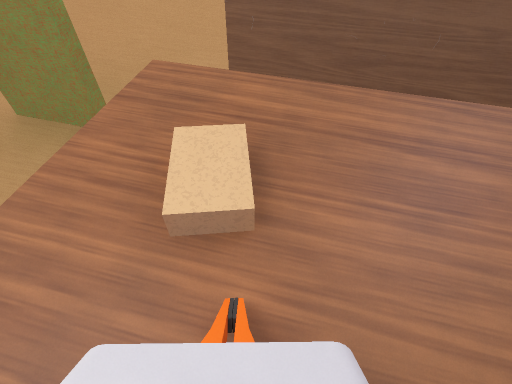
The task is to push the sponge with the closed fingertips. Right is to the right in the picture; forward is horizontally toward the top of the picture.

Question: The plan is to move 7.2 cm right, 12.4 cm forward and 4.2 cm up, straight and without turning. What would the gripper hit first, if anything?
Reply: Nothing

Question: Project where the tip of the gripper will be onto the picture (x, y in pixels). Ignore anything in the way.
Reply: (335, 117)
